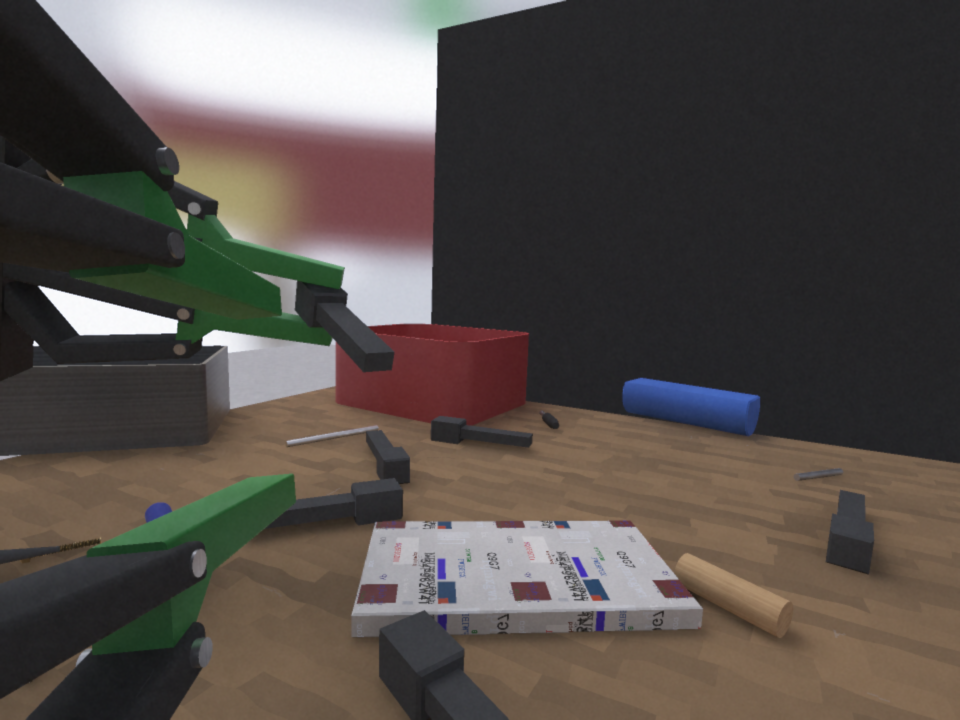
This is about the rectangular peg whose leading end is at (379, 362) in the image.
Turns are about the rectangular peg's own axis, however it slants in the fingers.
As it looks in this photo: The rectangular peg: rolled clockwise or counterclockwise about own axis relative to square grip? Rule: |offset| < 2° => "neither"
counterclockwise
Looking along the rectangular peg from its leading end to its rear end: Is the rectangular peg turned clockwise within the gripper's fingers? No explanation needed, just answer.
no
